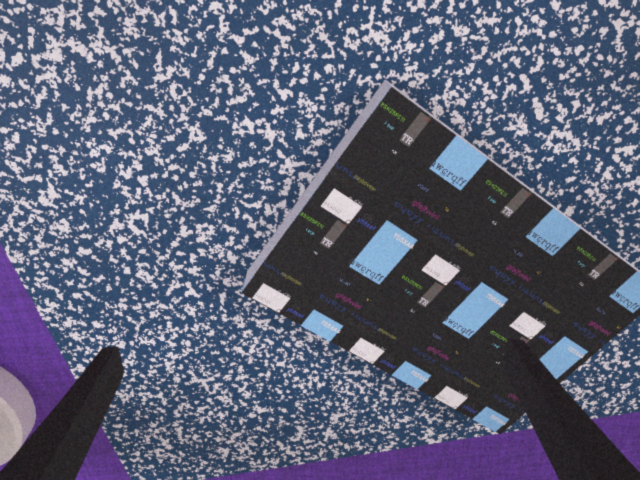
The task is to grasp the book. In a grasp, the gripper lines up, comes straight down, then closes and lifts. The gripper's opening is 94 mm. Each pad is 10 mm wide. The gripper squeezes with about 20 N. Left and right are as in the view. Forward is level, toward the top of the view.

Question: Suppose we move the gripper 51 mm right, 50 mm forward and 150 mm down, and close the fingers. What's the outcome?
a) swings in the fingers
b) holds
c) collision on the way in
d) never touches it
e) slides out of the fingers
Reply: d
